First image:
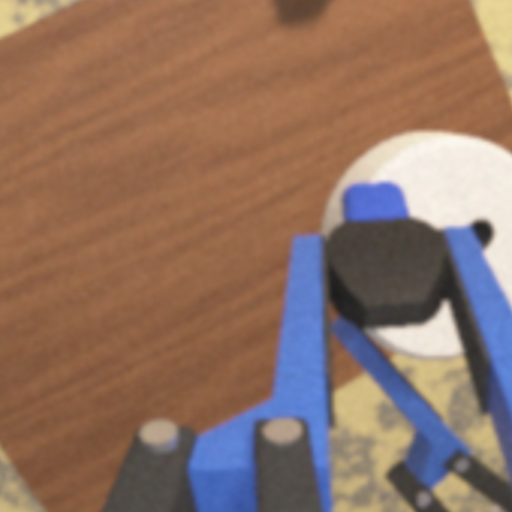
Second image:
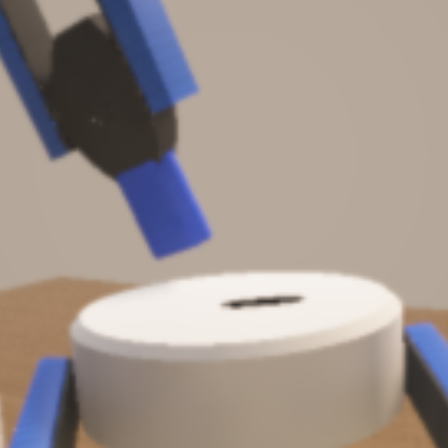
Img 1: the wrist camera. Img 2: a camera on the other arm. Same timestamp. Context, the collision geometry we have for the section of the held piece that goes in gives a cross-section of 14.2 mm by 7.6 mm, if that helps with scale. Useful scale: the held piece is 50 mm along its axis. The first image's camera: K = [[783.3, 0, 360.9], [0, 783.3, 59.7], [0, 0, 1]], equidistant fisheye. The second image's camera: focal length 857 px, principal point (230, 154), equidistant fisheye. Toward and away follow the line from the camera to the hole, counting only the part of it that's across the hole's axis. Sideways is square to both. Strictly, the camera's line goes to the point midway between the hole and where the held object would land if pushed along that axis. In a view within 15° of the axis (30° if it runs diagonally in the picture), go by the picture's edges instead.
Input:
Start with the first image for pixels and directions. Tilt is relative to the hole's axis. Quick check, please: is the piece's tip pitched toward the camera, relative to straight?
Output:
No

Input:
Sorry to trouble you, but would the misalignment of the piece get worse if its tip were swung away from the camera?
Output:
Yes

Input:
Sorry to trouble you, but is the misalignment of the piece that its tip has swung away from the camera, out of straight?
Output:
Yes

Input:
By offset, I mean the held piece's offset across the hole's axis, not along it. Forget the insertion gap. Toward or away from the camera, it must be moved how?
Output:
Away from the camera

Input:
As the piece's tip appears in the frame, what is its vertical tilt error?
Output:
Tip tilted up

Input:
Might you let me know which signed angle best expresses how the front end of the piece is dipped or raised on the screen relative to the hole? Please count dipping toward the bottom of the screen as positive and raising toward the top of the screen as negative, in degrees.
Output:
-20°

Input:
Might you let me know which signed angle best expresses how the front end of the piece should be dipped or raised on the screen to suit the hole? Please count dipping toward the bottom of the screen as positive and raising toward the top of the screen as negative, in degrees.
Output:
+20°

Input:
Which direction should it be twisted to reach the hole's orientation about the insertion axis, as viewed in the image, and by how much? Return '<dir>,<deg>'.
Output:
counterclockwise,34
